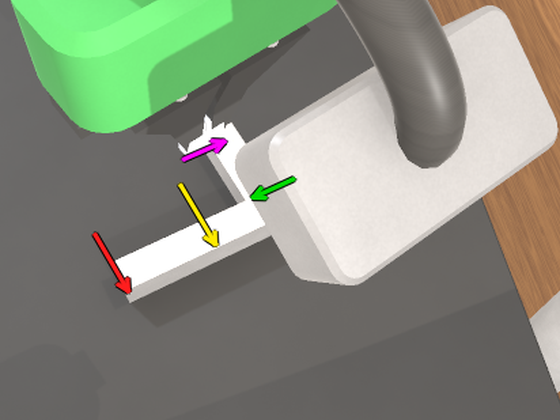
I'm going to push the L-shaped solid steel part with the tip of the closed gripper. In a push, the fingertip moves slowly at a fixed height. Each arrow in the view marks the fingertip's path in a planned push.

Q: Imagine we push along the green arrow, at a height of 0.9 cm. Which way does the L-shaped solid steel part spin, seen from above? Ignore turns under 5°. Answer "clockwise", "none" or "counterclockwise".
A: none
